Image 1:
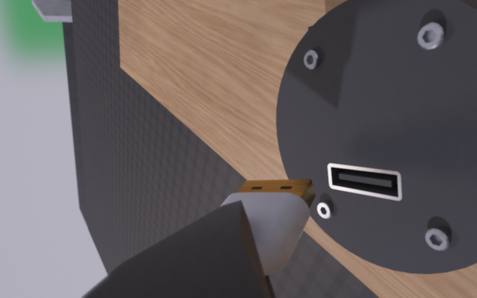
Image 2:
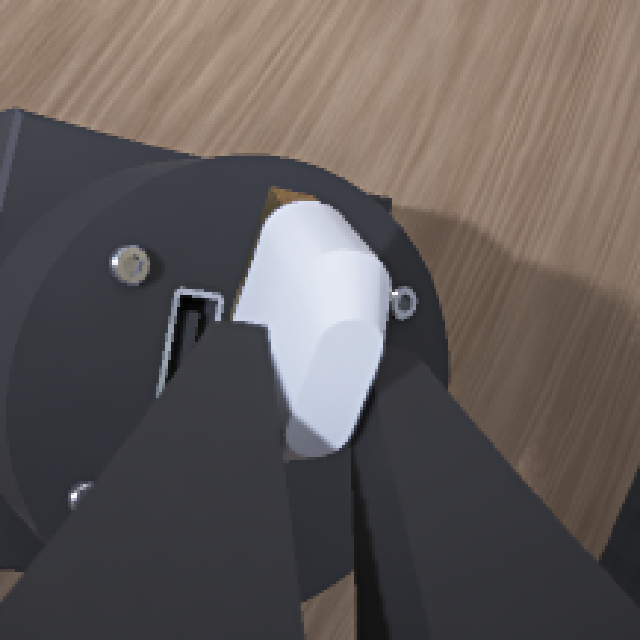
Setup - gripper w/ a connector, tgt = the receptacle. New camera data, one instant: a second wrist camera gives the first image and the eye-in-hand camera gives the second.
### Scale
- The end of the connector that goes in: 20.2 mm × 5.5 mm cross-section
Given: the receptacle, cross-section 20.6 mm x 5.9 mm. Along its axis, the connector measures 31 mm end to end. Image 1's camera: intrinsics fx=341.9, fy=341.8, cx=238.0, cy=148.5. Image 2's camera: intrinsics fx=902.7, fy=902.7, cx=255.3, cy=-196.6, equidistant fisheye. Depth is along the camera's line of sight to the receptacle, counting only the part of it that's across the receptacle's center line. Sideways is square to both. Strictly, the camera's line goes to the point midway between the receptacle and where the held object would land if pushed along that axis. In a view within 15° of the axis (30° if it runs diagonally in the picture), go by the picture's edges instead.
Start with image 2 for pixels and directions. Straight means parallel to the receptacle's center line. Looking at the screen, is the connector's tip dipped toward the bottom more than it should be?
No
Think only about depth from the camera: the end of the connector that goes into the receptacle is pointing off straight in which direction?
Away from the camera
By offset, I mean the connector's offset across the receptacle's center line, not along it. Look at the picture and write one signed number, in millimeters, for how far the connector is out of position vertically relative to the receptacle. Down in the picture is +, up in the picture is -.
-15 mm
